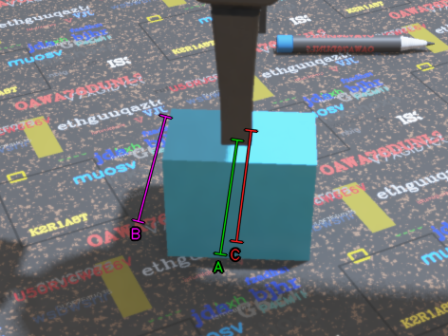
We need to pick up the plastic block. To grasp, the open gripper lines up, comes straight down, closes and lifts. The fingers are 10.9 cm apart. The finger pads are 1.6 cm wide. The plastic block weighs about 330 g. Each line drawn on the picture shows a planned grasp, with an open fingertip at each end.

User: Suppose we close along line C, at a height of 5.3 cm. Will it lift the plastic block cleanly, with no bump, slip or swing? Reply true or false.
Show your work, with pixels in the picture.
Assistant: Open fingertips: [236, 241] and [251, 130]
Way in: clear.
The fingers overlap it by 2.4 cm from their tips.
Width at the pads: 5.3 cm
Once gripped, the pads press on it head-on.
Weight: about 330 g
Center of mass: [240, 185], 0.4 cm horizontally from the middle of where it's gripped
The pads can hold that.
Answer: true
